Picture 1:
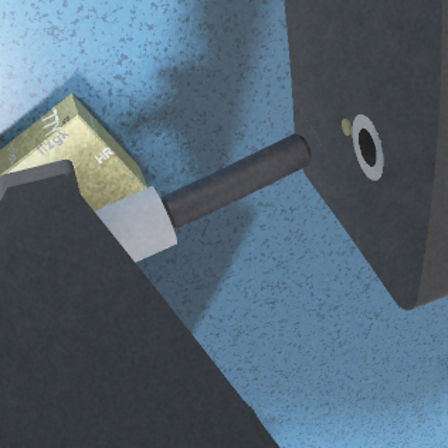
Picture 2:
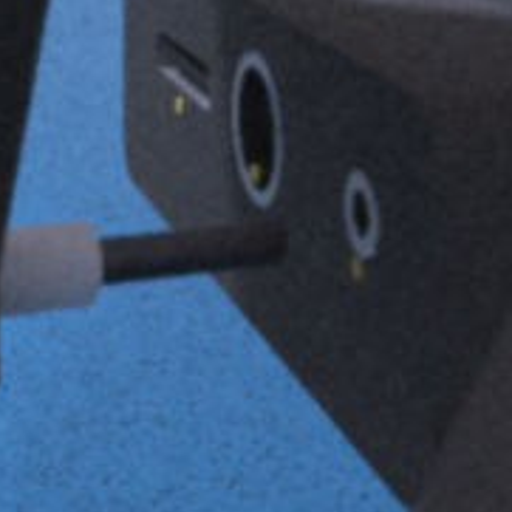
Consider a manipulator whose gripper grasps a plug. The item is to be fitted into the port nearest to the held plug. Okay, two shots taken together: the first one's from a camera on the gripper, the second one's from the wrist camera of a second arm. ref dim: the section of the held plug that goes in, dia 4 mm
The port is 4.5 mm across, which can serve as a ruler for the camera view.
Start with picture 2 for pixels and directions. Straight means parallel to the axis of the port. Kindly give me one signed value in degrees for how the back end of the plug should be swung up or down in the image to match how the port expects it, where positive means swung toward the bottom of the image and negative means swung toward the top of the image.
+2°
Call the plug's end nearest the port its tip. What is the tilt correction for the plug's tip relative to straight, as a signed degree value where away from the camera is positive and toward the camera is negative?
-10°
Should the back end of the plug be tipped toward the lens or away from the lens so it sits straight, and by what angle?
Away from the lens, 10°
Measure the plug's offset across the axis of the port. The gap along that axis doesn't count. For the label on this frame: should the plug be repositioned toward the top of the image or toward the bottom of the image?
Top
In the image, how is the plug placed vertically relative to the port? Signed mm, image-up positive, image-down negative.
-1.4 mm
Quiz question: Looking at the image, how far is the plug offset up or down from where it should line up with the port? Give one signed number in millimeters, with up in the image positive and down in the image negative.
-1.4 mm
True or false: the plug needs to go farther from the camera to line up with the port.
False
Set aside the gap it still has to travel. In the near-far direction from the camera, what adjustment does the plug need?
Move it nearer the camera.
